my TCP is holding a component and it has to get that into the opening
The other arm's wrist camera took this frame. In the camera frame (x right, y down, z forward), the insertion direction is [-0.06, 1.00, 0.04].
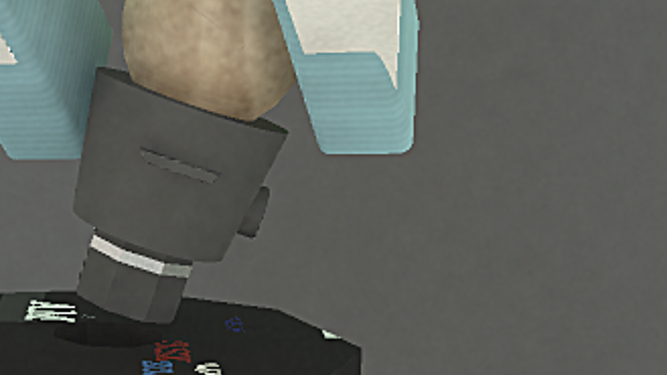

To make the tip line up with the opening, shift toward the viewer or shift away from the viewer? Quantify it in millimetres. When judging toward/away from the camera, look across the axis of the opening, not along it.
Toward, 1 mm

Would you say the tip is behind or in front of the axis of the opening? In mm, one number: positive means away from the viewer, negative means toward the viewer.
1

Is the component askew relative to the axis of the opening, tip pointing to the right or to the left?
Left

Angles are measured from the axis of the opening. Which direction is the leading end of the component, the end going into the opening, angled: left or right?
left

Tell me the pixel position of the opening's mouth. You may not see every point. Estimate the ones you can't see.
[108, 334]

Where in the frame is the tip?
[123, 304]

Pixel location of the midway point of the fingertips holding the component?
[211, 88]

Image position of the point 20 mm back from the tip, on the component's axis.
[180, 134]

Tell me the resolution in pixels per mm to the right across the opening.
9.0

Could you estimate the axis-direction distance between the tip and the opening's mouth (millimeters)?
3 mm

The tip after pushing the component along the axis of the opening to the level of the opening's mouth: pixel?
[121, 333]
